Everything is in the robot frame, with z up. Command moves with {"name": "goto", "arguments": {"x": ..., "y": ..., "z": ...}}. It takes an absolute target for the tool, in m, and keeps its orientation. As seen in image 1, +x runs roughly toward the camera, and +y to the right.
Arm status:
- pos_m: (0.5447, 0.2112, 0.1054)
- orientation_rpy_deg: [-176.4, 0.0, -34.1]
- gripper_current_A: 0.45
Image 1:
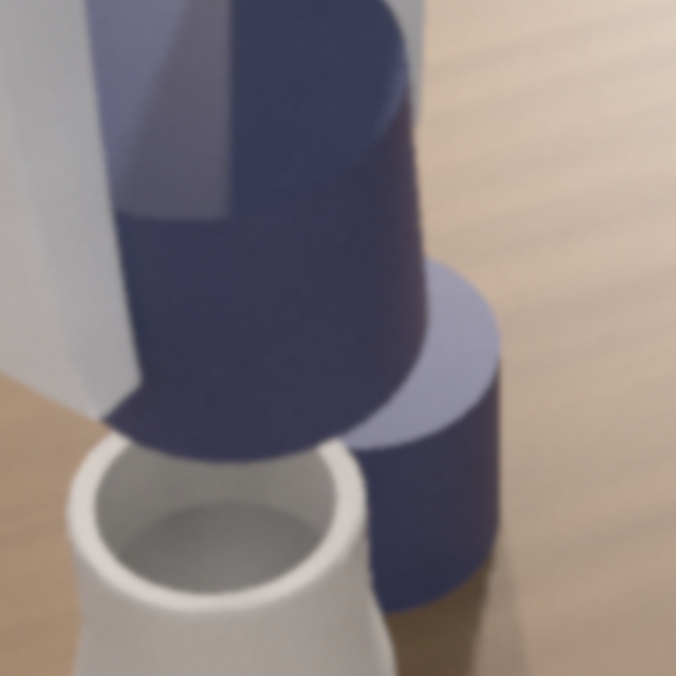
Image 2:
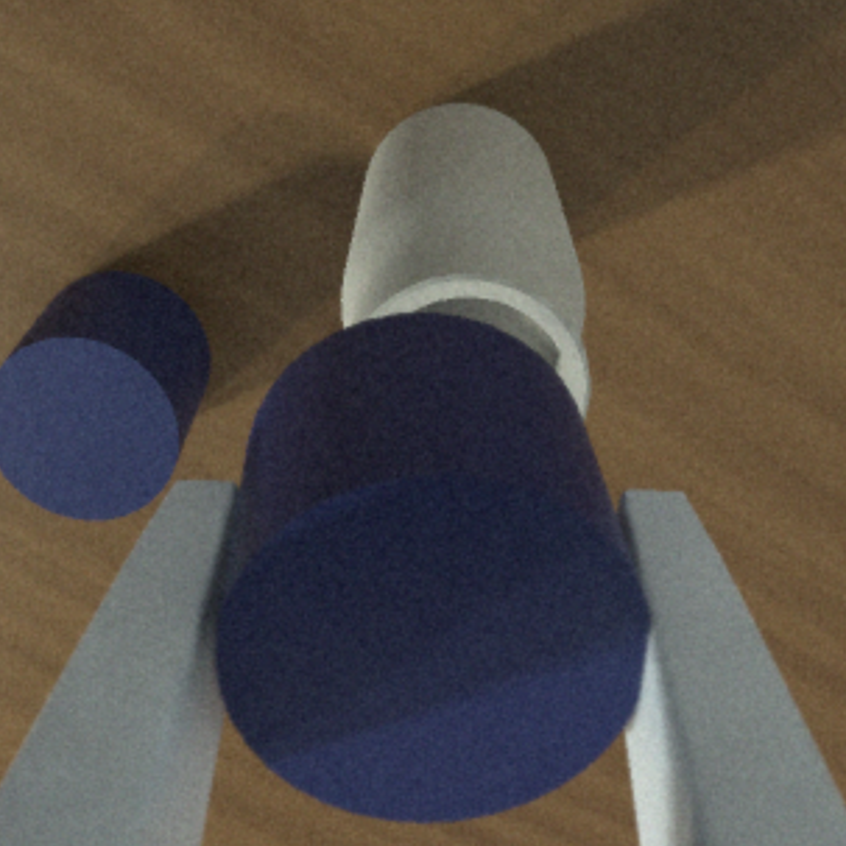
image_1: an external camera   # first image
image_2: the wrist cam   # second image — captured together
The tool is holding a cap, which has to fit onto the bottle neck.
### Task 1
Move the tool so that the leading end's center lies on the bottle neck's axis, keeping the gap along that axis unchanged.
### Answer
{"name": "goto", "arguments": {"x": 0.5482, "y": 0.2076, "z": 0.1054}}
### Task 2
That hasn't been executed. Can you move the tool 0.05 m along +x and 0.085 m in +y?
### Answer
{"name": "goto", "arguments": {"x": 0.5947, "y": 0.2962, "z": 0.1054}}
